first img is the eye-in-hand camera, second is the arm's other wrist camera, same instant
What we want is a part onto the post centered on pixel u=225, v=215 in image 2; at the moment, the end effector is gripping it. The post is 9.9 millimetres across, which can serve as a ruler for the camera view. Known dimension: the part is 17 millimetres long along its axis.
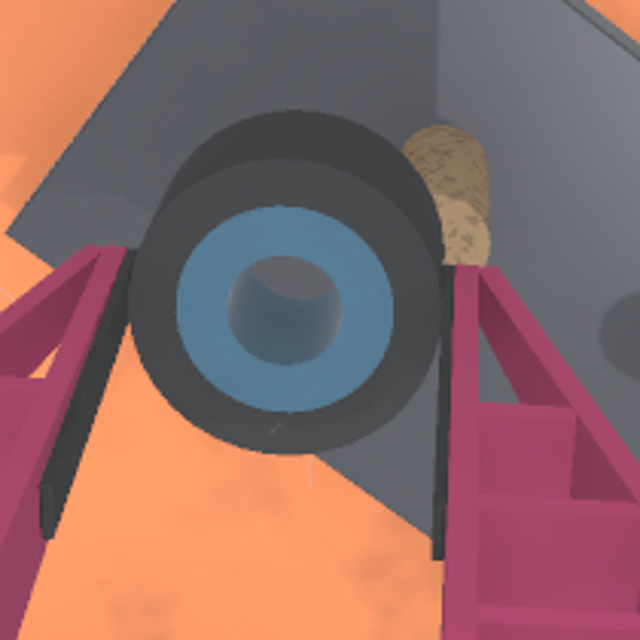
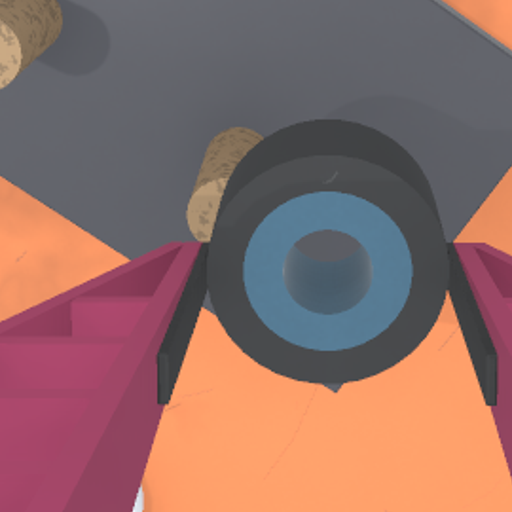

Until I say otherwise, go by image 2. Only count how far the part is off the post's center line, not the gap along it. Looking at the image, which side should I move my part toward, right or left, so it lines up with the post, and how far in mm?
Left, 12.9 mm
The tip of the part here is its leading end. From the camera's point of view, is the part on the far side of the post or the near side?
The near side
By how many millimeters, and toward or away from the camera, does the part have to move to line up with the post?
1.7 mm away from the camera.
